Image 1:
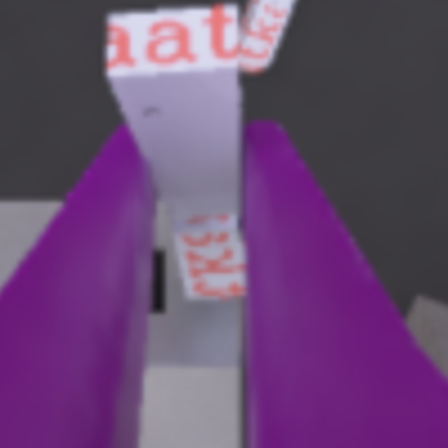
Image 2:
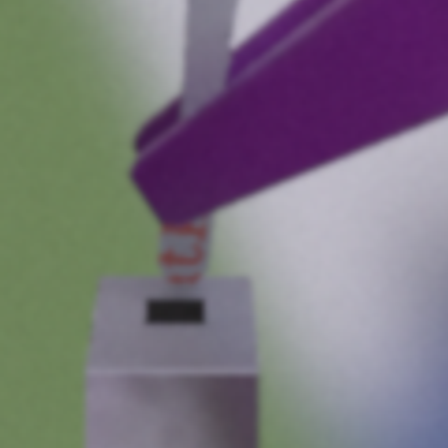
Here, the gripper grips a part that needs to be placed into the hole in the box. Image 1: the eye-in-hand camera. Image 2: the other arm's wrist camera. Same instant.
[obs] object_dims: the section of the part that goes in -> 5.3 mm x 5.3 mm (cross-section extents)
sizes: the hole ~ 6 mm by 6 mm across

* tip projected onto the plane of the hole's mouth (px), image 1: x=222, y=285
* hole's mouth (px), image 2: x=175, y=311
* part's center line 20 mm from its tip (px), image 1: x=194, y=147

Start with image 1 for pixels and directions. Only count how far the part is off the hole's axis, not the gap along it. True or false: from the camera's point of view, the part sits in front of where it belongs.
True

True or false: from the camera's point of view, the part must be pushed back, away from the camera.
True

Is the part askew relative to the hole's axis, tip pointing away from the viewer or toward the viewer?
away
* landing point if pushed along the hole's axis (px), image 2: x=180, y=281
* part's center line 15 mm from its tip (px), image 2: x=195, y=142
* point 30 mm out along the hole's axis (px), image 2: x=175, y=13
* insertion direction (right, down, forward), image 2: [0.00, 0.99, 0.15]
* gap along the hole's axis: 0.4 mm
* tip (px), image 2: x=180, y=277
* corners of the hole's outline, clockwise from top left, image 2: x=146, y=299, x=205, y=299, x=206, y=324, x=144, y=324
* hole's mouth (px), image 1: x=130, y=281
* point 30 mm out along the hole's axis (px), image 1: x=121, y=37
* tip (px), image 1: x=222, y=281

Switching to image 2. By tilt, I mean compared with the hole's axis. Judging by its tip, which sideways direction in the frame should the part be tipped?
Right
